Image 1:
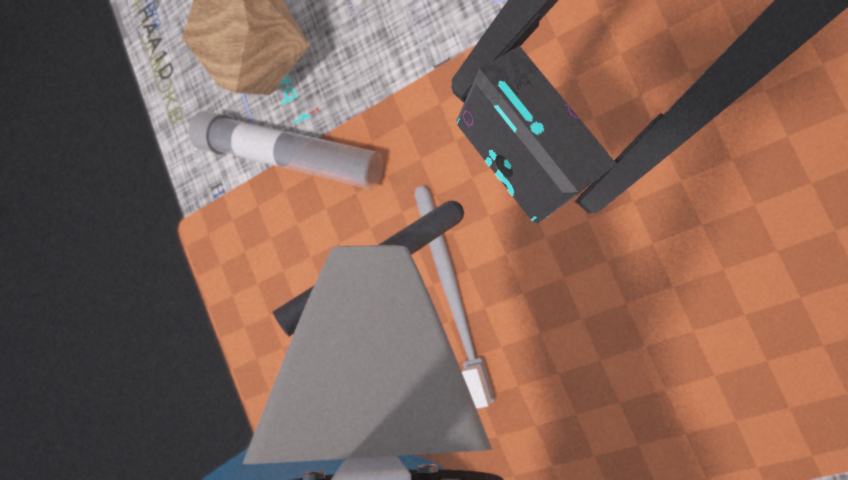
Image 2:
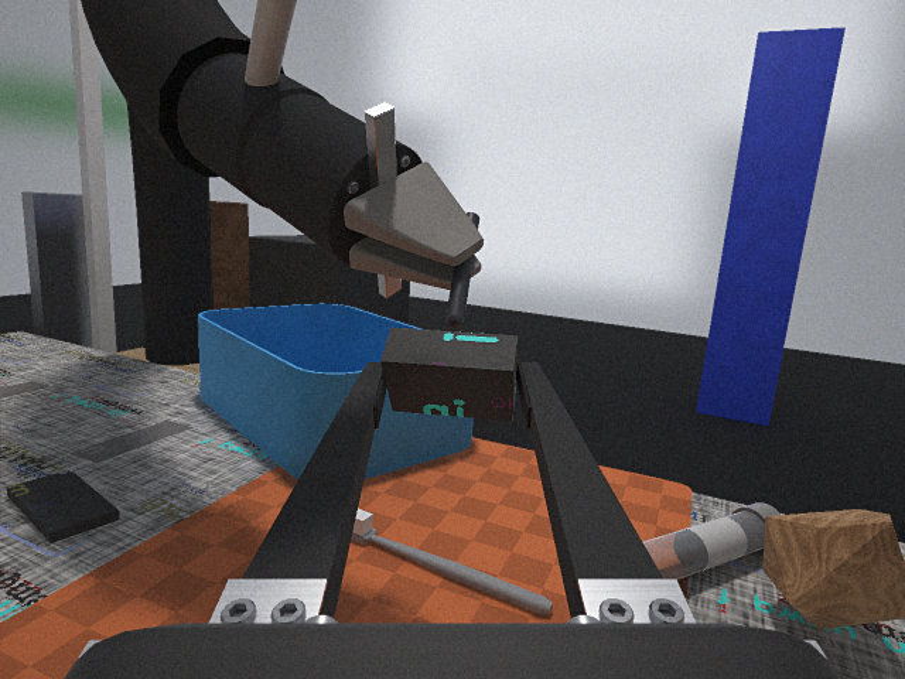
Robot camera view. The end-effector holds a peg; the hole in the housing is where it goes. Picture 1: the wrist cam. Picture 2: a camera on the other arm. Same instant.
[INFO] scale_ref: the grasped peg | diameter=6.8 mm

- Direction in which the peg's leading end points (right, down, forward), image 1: [0.76, -0.50, 0.42]
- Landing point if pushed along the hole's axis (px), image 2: [445, 363]
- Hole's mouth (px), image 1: [503, 166]
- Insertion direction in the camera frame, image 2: [-0.15, 0.73, -0.66]
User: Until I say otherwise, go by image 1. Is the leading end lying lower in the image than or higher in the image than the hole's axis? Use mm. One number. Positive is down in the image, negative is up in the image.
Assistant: 3
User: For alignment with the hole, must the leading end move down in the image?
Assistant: No
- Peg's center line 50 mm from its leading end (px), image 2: [470, 227]
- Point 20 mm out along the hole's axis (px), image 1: [447, 203]
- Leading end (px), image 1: [460, 207]
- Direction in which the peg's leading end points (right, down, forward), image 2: [-0.14, 0.82, -0.56]
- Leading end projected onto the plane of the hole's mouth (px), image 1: [507, 175]
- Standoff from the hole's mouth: 17 mm
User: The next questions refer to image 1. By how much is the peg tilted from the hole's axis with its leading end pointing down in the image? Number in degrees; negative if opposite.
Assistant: 1
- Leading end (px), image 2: [453, 326]
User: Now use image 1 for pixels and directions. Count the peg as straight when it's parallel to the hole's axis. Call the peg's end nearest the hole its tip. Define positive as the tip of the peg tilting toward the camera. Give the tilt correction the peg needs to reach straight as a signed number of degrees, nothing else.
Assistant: 8
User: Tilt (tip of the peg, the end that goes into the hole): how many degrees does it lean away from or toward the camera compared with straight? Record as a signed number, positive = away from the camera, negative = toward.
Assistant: 8°
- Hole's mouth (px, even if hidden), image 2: [452, 362]
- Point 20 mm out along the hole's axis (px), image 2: [461, 319]
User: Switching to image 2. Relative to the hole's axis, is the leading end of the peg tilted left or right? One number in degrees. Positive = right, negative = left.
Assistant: 2
